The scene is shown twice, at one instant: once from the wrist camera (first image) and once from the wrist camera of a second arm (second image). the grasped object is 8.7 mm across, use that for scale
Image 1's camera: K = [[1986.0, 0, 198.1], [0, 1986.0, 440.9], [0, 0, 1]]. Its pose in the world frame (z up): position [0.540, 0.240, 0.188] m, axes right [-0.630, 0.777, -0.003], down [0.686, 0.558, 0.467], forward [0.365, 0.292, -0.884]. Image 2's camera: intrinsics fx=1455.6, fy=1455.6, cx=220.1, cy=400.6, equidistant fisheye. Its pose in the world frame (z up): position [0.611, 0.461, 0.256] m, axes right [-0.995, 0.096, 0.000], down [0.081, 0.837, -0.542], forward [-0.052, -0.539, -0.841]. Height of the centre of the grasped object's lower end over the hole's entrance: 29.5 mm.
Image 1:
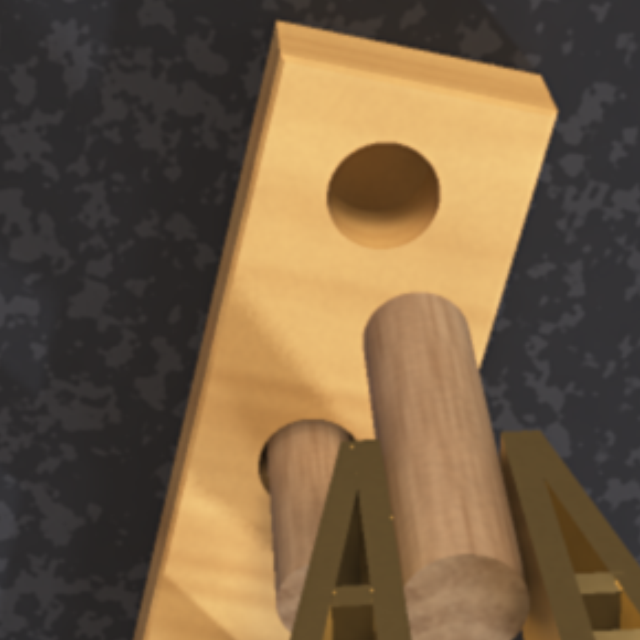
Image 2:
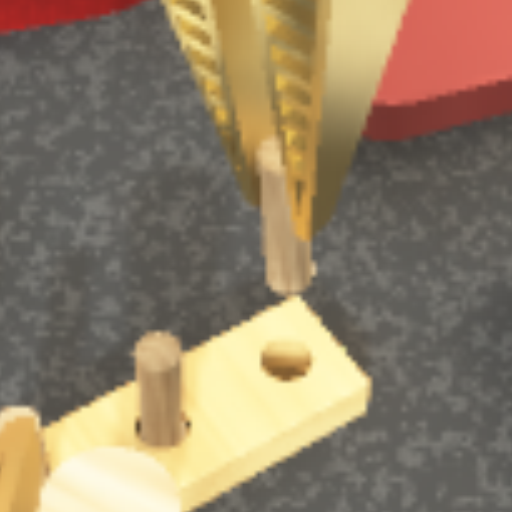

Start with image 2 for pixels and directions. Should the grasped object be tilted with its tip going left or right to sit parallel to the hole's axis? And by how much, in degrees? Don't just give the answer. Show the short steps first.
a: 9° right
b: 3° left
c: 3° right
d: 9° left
Tip at (289, 274)
20 mm back along its center line: (286, 210)
If it were straight, that would be at (293, 205)
The difference has a component of 6.3 px left
At about 5.68 px/mm, that's 6.3 / 5.68 = 1.1 mm
Its rear end leans asin(1.1 / 20) = 3° that way, so its tip points right
Answer: b

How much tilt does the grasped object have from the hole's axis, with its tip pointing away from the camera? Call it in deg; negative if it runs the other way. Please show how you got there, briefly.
If it were straight, the grasped object would be seen about 38° from end-on
It's seen about 34° from end-on
Its rear end leans 38 - 34 = 4° toward the camera, so its tip points away from the camera
Answer: 4

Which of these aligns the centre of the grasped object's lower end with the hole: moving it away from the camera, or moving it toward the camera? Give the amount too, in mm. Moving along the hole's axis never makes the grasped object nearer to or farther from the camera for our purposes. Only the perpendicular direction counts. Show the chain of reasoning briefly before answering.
Image 2: tip at (289, 274), hole at (286, 359)
Image 1: tip at (416, 339), hole at (383, 196)
Let g be the gap along the axis, d the offset away from image 2's camera, and s the offset to the right in image 2
s ≈ -0.5 mm
In image 2 it looks 15.8 mm out along the axis: 0.57 g + 0.82 d = 15.8
In image 1 it looks 11.9 mm out along the axis: 0.36 g - 0.83 d - 0.42 s = 11.9
Solving: g = 29.5 mm, d = -1.3 mm
Answer: away, 1.3 mm
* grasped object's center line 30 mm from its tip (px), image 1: (454, 555)
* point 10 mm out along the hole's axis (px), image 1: (392, 236)
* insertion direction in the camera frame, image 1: [0.00, -0.47, 0.88]
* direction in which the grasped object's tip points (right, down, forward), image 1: [0.00, -0.54, 0.84]
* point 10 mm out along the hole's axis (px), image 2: (288, 330)
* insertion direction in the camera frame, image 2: [0.00, 0.54, 0.84]
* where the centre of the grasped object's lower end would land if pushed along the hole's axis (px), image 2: (283, 363)
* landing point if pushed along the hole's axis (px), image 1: (386, 208)
